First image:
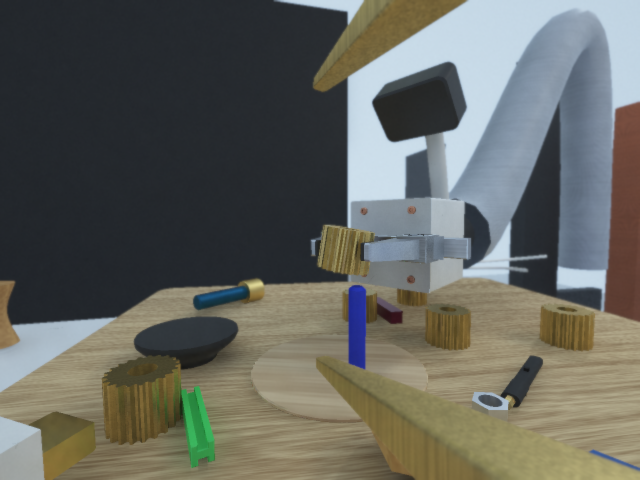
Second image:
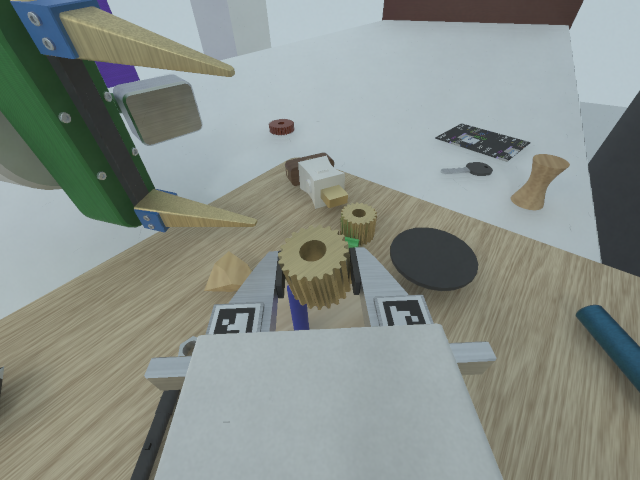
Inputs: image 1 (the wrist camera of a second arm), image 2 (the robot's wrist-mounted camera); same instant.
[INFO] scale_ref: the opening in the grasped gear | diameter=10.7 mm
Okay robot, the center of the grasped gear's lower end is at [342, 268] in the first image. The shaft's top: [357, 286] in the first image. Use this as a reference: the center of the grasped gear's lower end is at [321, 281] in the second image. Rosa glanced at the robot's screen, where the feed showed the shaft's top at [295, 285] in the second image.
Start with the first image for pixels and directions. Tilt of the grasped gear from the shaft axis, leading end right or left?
Left
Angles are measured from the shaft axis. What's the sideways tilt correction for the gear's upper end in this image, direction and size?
Left, 9°
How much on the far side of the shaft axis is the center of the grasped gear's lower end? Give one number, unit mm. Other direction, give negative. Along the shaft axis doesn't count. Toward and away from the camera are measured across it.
10.3
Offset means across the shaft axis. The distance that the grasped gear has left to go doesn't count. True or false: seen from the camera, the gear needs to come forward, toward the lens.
True
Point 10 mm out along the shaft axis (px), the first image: [357, 266]
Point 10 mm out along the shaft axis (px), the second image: [293, 271]
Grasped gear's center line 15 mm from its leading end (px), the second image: [315, 261]
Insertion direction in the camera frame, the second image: [0.02, 0.73, 0.68]
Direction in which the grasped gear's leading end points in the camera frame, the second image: [0.16, 0.66, 0.74]
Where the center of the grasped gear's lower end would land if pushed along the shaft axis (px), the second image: [321, 291]
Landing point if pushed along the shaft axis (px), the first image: [342, 281]
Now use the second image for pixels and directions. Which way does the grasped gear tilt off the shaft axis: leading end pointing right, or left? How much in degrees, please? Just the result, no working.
8° right
